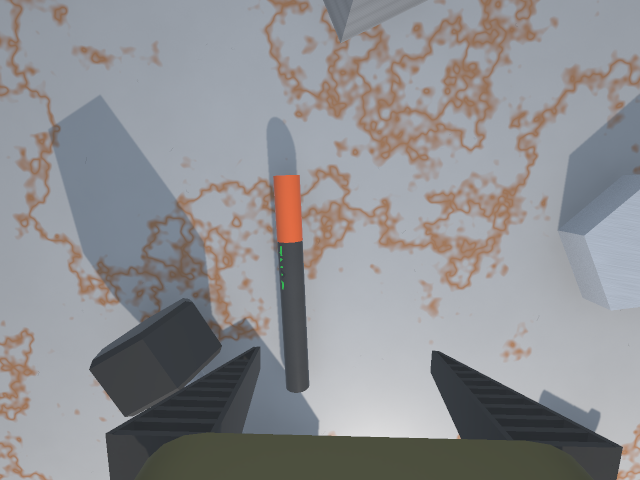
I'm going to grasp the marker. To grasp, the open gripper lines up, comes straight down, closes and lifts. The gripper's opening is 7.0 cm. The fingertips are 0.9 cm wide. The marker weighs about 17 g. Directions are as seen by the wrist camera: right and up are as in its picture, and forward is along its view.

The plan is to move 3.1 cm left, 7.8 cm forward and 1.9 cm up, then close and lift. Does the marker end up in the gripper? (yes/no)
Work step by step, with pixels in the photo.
Open fingertips: [233, 285] and [341, 288]
Their height above the table: 0.7 cm
Way in: clear.
The fingers overlap it by 0.9 cm from their tips.
Width at the pads: 1.6 cm
Once gripped, the pads press on it head-on.
Weight: about 17 g
Center of mass: [292, 285], 0.1 cm horizontally from the middle of where it's gripped
The pads can hold that.
Answer: yes

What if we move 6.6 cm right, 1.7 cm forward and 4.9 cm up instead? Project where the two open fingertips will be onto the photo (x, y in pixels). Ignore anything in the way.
[410, 238] and [562, 241]

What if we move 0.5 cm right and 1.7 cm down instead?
[273, 398] and [444, 402]

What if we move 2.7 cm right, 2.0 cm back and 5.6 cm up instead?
[327, 217] and [527, 221]

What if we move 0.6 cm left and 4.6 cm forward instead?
[265, 327] and [392, 330]

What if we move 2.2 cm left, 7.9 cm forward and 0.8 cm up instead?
[248, 301] and [356, 303]

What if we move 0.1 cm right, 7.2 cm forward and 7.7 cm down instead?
[283, 438] and [394, 441]

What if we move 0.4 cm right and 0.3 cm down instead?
[270, 365] and [441, 369]

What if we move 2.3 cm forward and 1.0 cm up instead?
[269, 319] and [415, 322]
